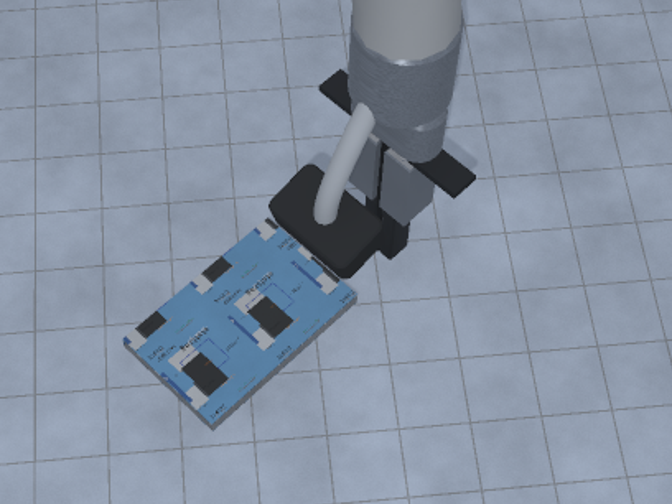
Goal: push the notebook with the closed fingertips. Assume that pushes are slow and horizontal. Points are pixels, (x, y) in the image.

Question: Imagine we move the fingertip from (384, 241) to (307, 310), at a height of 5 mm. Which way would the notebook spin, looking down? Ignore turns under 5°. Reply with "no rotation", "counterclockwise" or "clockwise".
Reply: clockwise
